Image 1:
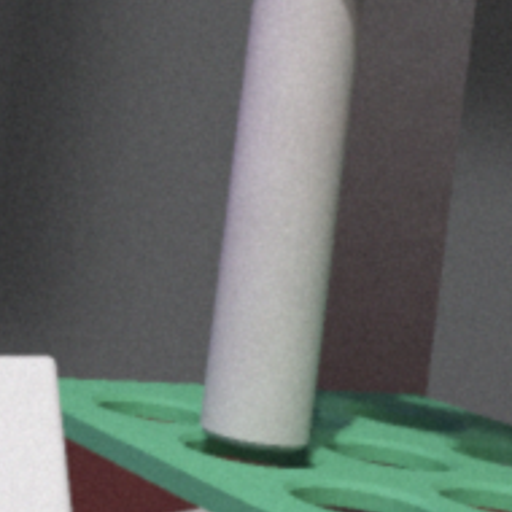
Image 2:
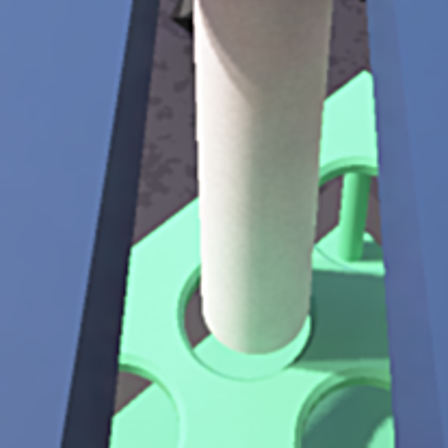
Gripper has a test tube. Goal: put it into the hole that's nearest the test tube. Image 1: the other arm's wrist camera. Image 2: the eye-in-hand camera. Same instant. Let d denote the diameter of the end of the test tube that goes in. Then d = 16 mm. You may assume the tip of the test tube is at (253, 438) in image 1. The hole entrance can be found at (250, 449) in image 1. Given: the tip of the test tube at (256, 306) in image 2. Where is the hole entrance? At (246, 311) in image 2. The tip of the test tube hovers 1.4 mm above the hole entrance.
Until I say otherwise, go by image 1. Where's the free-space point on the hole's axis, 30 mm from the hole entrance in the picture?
(276, 245)
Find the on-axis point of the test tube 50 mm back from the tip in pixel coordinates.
(295, 101)
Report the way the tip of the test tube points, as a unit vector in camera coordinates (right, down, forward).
[-0.13, 0.99, -0.01]
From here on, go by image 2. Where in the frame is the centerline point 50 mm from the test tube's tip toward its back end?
(261, 94)
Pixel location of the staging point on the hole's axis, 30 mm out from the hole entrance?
(248, 195)
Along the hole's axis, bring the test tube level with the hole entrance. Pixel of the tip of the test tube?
(255, 311)
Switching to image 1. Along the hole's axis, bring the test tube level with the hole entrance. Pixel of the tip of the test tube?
(251, 447)
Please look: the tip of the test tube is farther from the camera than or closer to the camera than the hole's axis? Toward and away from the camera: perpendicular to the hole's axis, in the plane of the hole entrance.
Farther
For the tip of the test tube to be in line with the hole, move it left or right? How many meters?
Left, 0.0002 m
